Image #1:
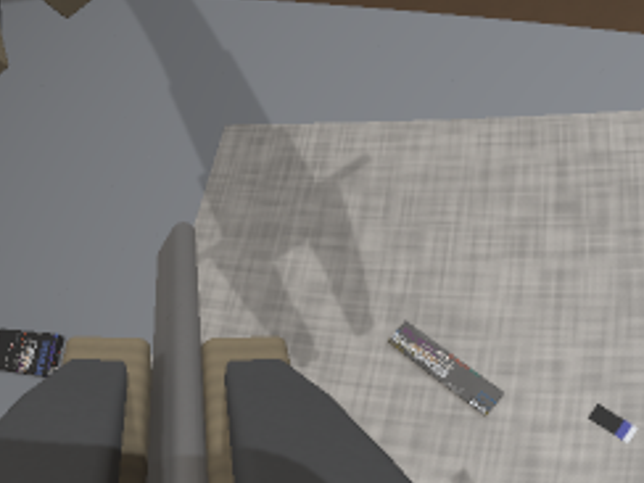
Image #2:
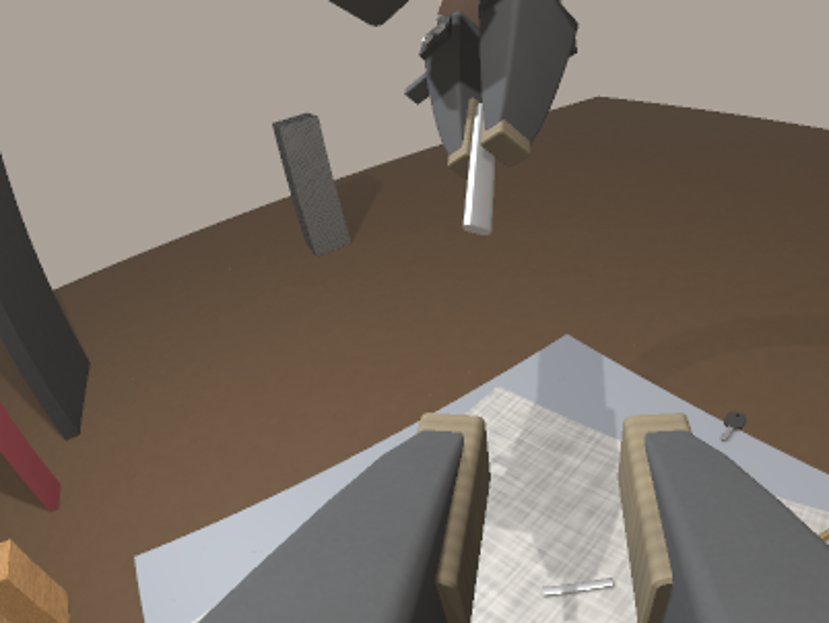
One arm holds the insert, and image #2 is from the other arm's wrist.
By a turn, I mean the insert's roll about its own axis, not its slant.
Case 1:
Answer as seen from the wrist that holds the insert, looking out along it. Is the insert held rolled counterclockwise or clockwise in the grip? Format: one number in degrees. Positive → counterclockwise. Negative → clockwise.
-26
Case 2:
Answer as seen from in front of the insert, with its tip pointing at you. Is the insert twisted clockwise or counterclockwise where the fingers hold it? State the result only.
counterclockwise
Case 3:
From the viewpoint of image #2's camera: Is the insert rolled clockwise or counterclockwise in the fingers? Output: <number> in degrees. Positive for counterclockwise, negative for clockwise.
26
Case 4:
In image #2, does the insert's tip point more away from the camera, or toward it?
toward
